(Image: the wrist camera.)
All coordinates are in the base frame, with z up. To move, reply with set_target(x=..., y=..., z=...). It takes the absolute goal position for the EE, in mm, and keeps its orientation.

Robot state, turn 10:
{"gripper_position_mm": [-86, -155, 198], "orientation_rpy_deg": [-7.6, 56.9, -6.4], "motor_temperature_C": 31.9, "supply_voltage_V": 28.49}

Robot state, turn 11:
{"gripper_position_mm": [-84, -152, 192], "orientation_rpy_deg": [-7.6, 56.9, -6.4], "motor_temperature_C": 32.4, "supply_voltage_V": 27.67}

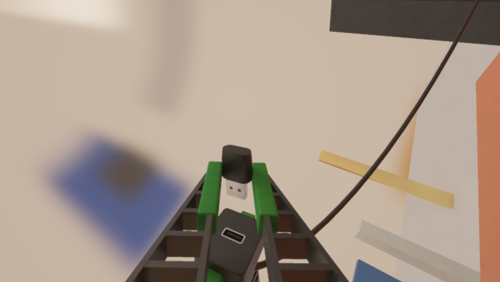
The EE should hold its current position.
set_target(x=-84, y=-152, z=192)
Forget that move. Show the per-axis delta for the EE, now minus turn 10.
[2, 3, -6]
